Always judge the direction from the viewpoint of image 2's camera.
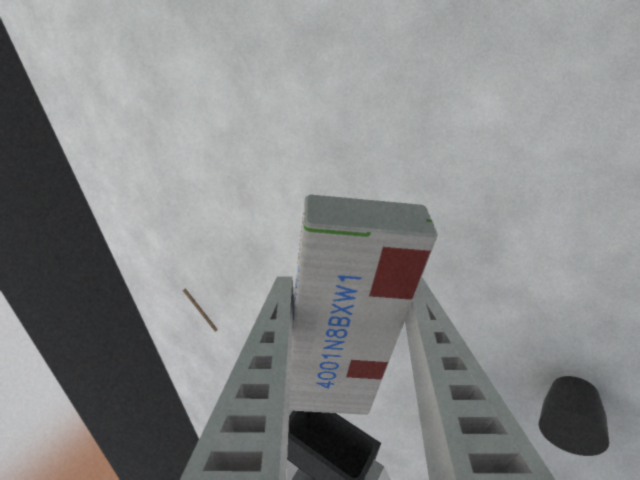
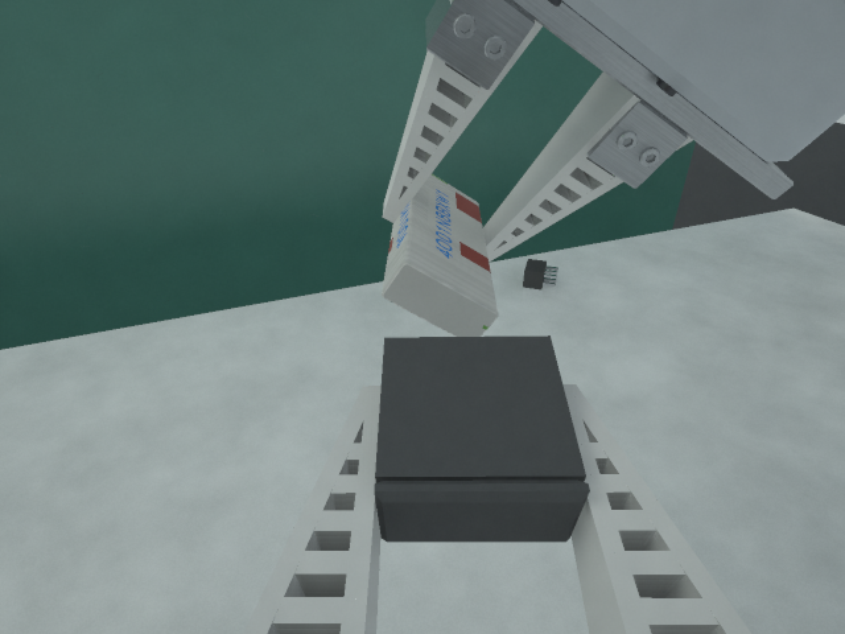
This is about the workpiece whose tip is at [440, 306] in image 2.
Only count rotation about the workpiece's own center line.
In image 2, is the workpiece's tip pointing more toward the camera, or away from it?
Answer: Toward
